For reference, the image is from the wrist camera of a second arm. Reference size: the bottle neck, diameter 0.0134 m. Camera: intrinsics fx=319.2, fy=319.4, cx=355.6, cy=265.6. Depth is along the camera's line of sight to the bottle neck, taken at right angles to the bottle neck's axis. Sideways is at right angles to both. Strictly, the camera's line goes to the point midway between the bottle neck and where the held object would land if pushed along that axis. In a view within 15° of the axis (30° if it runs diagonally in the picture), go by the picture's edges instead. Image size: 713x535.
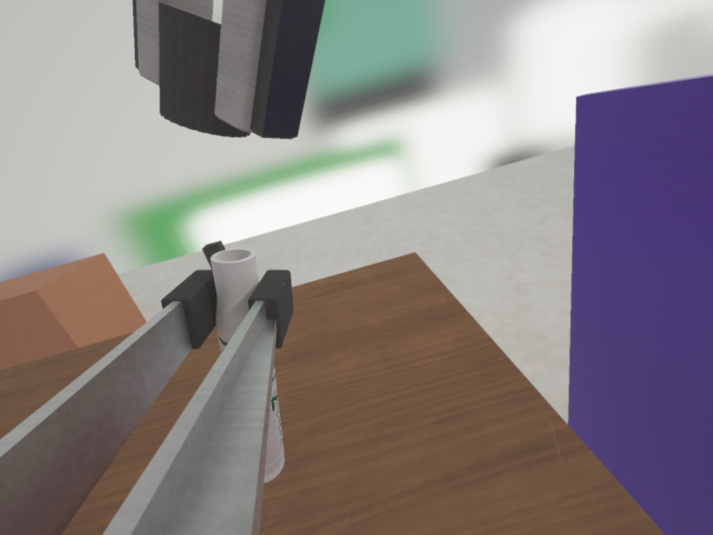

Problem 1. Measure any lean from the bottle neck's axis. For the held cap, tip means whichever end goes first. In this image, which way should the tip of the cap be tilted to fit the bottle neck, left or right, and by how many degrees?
Right, 12.2 degrees

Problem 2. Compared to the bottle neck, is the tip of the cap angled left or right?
Left.

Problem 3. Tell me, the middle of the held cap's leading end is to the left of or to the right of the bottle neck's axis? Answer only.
left

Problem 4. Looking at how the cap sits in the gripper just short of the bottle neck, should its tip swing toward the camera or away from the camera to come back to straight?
Its tip should swing 15.1° toward the camera.

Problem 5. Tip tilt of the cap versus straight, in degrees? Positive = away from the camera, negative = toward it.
+15.1°

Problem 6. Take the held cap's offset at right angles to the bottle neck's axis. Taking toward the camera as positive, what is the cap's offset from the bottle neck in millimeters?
12.1 mm

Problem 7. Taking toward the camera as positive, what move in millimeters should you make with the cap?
-12.1 mm
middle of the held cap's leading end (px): (207, 122)
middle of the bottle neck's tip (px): (233, 255)
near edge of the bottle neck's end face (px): (234, 262)
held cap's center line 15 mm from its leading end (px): (212, 50)
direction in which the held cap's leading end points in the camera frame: [-0.30, 0.82, 0.50]
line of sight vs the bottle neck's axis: 71.2°

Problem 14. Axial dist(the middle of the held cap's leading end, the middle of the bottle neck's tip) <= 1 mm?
no
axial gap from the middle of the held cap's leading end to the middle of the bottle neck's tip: 37.8 mm
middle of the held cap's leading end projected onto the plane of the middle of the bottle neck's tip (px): (230, 269)
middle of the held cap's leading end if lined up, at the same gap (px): (213, 124)
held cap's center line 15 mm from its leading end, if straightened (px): (196, 48)
